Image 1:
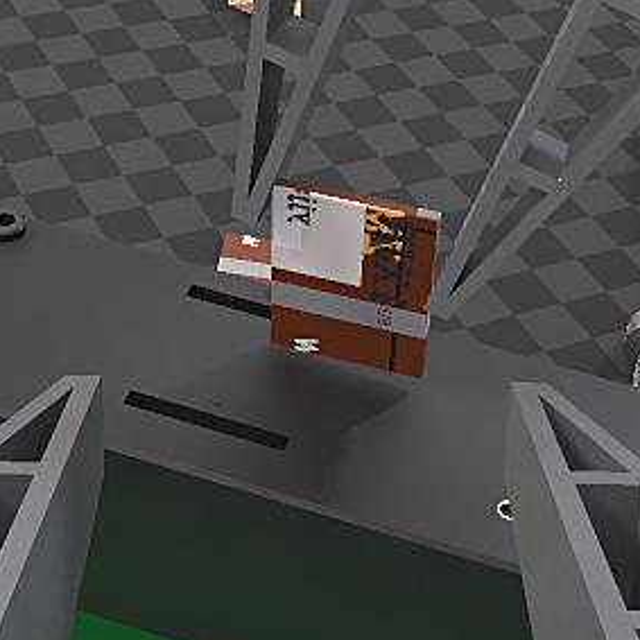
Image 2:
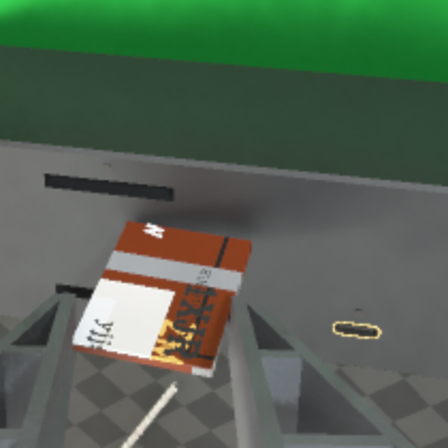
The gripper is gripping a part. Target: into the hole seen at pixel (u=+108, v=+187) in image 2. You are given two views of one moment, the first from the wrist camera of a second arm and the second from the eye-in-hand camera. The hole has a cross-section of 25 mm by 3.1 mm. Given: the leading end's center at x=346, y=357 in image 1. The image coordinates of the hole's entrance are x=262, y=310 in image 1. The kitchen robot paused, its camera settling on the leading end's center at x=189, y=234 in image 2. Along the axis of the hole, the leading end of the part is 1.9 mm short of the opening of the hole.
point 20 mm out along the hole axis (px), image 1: x=274, y=211
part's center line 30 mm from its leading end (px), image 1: x=355, y=209
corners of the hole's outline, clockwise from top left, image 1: x=192, y=284, x=339, y=325, x=334, y=337, x=185, y=295
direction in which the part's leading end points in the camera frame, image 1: [-0.02, 0.72, 0.69]
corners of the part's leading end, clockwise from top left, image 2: x=127, y=220, x=252, y=240, x=252, y=248, x=128, y=228
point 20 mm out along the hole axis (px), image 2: x=78, y=251
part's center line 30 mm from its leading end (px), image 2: x=143, y=351
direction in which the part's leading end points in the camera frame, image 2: [0.29, -0.65, 0.71]
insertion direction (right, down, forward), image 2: [0.23, -0.59, 0.77]
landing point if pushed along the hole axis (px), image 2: x=191, y=228
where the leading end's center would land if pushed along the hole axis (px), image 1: x=345, y=366
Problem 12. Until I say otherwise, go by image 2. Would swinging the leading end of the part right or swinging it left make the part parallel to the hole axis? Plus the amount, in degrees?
left, 2 degrees
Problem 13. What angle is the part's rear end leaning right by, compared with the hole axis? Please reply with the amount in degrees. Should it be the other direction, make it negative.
-2
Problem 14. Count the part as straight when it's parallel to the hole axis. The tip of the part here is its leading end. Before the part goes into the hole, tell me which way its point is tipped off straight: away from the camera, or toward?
Toward
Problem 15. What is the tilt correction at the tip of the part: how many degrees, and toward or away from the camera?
6° away from the camera
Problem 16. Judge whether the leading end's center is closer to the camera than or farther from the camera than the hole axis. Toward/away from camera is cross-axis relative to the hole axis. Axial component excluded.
farther
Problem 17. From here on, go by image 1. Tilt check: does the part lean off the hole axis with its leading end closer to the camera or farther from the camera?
farther
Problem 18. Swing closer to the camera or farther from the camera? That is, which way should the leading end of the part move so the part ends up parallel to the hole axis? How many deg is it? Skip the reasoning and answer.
closer, 4 degrees
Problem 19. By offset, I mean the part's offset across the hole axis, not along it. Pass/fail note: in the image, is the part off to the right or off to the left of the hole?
Off to the right
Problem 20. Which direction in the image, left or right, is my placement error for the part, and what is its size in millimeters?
Right, 14 mm
